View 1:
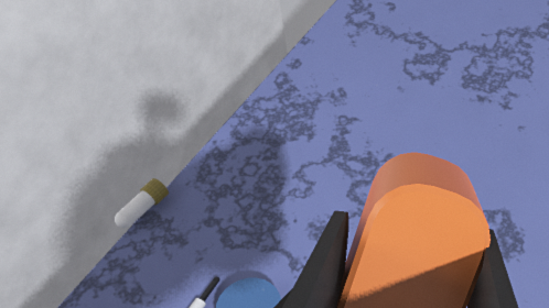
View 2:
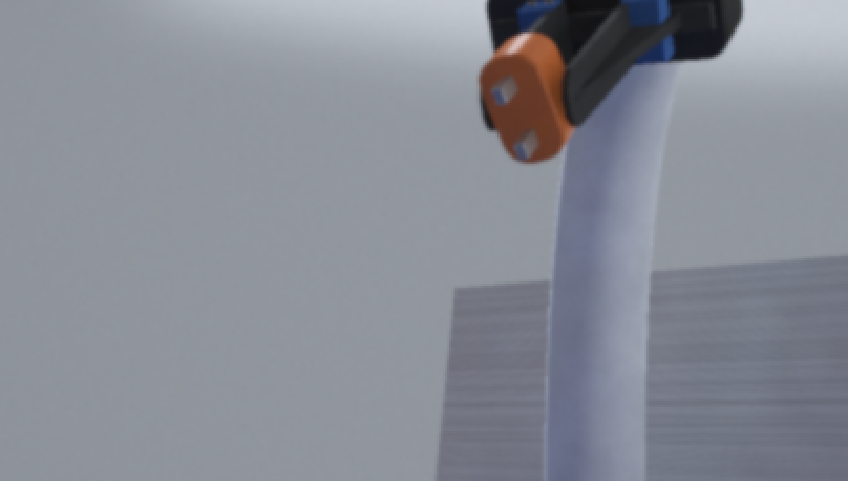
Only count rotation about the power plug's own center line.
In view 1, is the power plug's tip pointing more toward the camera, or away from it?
Away
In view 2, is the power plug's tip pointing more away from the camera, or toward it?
Toward
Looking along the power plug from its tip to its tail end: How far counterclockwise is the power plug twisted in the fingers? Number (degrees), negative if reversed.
+12.3
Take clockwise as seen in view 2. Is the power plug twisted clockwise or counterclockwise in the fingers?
Counterclockwise
